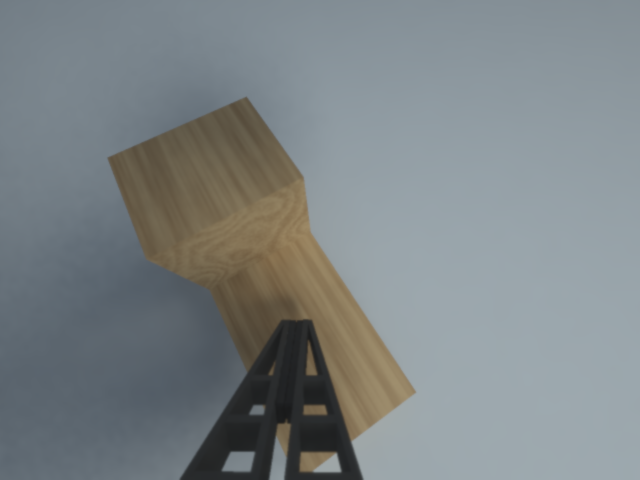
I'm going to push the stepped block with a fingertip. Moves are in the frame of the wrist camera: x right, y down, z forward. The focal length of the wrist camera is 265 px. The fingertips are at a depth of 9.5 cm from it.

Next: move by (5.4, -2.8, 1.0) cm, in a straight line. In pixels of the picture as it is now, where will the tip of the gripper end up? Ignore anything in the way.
(436, 249)

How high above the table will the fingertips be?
2.6 cm

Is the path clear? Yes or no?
Yes

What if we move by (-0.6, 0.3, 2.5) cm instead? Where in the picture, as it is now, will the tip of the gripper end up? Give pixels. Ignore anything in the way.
(289, 315)

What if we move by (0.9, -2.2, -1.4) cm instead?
(322, 270)

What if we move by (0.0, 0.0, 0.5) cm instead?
(298, 323)

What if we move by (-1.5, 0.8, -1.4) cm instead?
(245, 368)

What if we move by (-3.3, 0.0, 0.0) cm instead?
(204, 327)

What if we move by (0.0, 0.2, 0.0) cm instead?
(297, 333)

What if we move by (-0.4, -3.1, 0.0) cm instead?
(286, 240)
